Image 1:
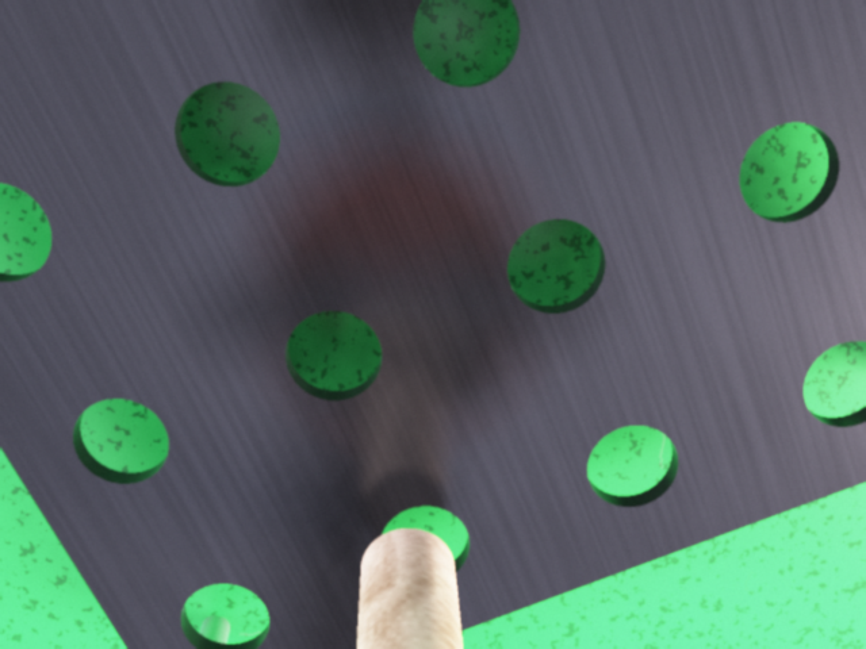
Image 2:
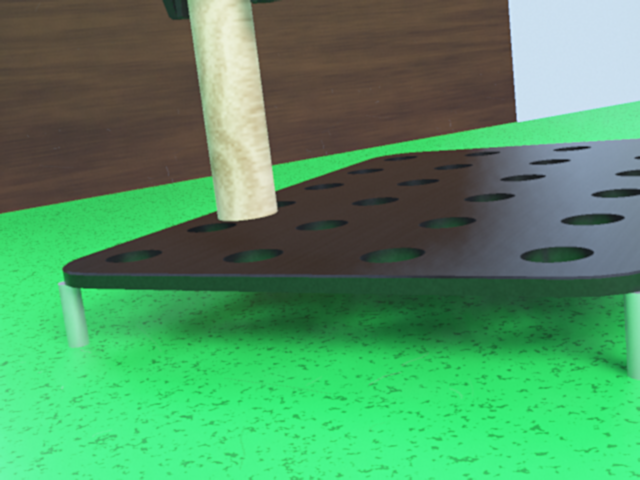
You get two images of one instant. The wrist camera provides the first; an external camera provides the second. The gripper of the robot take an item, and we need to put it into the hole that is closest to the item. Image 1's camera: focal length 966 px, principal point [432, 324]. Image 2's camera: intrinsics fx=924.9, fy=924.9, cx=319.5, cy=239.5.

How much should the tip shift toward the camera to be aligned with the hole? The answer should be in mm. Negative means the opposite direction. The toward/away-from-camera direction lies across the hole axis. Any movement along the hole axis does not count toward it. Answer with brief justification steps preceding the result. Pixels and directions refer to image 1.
Image 1: tip at [407, 568], hole at [424, 545]
Image 2: tip at [247, 214], hole at [253, 255]
Let g be the gap along the axis, d the offset away from image 1's camera, and s the offset to the right in image 1
s ≈ -2.6 mm
In image 1 it looks 3.0 mm out along the axis: 0.53 g + 0.85 d + 0.01 s = 3.0
In image 2 it looks 9.2 mm out along the axis: 0.98 g - 0.12 d - 0.15 s = 9.2
Solving: g = 8.8 mm, d = -1.9 mm
So: -1.9

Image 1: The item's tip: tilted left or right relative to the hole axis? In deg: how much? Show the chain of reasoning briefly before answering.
Tip at [407, 568]
10 mm back along its center line: [409, 612]
If it were straight, that would be at [409, 611]
The difference has a component of 0.0 px left
At about 7.56 px/mm, that's 0.0 / 7.56 = 0.0 mm
Its back end leans asin(0.0 / 10) = 0° that way
So: 0°

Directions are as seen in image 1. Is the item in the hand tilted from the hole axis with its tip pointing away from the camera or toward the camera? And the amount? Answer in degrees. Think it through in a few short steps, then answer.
Tip at [407, 568]
10 mm back along its center line: [409, 612]
If it were straight, that would be at [409, 611]
The difference has a component of 0.5 px away from the camera
At about 6.4 px/mm, that's 0.5 / 6.4 = 0.1 mm
Its back end leans asin(0.1 / 10) = 1° that way, so its tip points toward the camera
So: 1° toward

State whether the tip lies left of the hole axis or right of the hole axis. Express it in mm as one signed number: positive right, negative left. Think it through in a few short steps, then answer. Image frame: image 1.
Tip at [407, 568], hole at [424, 545]
Gap along the axis ≈ 8.8 mm
Pushed straight in, it lands at [407, 535]
Its miss has a component of 17.4 px left
Scale that way ≈ 6.63 px/mm
Offset = 17.4 / 6.63 = 2.6 mm
So: -2.6
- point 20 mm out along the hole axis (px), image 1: [429, 628]
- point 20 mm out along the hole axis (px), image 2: [241, 165]
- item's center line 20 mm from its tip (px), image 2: [235, 124]
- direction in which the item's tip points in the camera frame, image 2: [0.12, 0.97, 0.19]
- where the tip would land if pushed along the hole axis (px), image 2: [252, 252]
